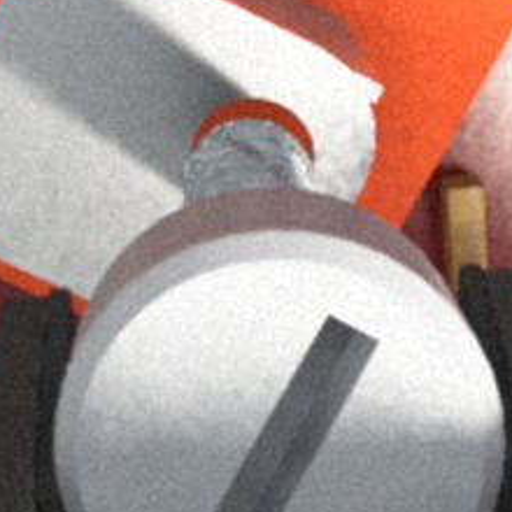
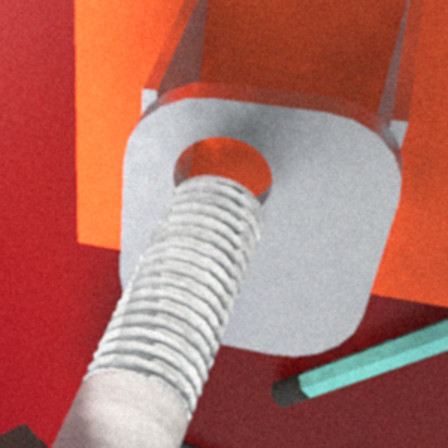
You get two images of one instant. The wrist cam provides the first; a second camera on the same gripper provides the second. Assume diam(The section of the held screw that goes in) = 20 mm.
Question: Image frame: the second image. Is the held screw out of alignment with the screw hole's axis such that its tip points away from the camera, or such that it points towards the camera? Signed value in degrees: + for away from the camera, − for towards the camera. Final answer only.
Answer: -5
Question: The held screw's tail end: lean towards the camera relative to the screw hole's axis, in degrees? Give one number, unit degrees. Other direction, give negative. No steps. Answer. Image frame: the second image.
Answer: -5
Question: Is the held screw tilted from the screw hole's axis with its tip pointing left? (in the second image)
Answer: no
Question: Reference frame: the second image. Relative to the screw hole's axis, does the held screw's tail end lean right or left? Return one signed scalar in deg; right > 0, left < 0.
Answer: -4
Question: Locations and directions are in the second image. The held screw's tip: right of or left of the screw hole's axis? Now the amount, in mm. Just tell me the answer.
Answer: 1.0 mm right
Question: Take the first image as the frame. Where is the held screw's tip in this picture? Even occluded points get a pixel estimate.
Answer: [248, 178]
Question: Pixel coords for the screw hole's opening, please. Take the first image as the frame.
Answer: [252, 157]
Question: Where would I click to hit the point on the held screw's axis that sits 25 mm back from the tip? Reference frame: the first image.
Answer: [252, 218]
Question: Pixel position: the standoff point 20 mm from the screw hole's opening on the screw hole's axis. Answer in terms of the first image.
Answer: [261, 199]
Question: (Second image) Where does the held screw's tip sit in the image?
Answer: [216, 211]
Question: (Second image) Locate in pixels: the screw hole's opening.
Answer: [221, 179]
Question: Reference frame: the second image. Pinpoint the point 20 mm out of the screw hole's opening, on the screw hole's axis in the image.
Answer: [201, 240]
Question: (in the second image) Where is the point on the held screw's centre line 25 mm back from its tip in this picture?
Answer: [178, 300]
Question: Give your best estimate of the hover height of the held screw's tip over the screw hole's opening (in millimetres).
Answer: 9.5
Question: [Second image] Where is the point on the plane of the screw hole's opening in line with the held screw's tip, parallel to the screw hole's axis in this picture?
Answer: [225, 184]
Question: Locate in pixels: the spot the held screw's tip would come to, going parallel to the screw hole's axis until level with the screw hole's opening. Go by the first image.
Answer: [244, 159]
